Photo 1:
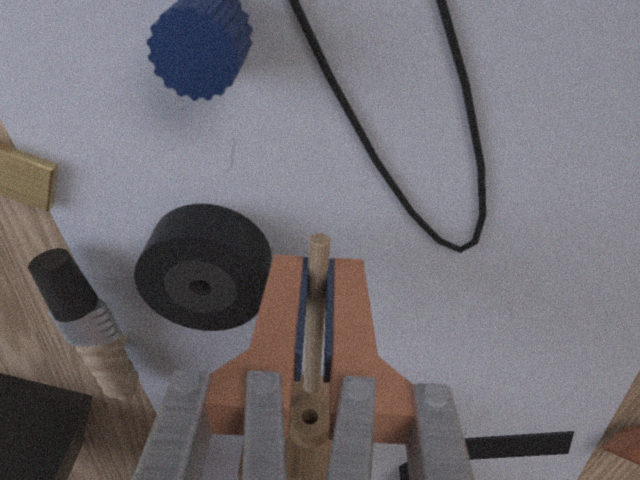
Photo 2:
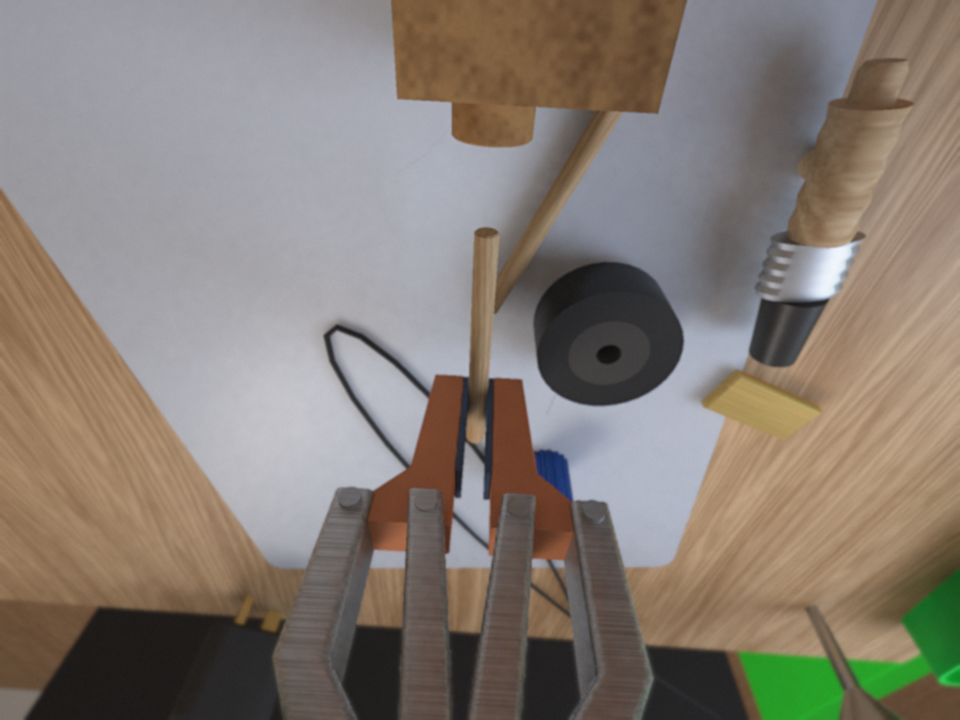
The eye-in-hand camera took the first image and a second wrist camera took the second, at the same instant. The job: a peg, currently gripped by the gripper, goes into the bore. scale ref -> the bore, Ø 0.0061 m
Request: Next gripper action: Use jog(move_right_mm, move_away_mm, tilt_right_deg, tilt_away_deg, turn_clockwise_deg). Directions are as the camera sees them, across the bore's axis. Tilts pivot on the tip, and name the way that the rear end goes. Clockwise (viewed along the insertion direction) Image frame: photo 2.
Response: jog(0.0, 0.0, 0, 0, 0)
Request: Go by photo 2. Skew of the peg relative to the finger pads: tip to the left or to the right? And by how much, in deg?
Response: 0°
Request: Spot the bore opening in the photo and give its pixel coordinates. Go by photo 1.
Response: (309, 416)
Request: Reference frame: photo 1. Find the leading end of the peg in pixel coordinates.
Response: (311, 387)
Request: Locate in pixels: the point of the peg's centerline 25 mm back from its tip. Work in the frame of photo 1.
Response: (314, 338)
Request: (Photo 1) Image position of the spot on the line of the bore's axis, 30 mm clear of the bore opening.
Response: (312, 365)
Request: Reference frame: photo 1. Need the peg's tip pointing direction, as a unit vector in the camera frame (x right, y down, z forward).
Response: [-0.04, 0.78, 0.62]
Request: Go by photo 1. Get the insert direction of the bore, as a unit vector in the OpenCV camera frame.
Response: [-0.04, 0.78, 0.62]
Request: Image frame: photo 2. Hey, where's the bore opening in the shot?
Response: (492, 137)
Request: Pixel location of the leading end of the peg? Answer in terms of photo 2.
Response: (486, 231)
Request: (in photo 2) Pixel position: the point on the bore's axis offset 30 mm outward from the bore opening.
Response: (484, 282)
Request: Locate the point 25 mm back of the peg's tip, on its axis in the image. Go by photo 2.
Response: (481, 330)
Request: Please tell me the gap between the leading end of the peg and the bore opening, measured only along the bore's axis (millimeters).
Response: 18.0
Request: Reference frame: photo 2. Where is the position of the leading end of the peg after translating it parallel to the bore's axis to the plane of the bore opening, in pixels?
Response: (492, 137)
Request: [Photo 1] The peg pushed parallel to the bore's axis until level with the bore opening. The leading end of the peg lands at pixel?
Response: (309, 416)
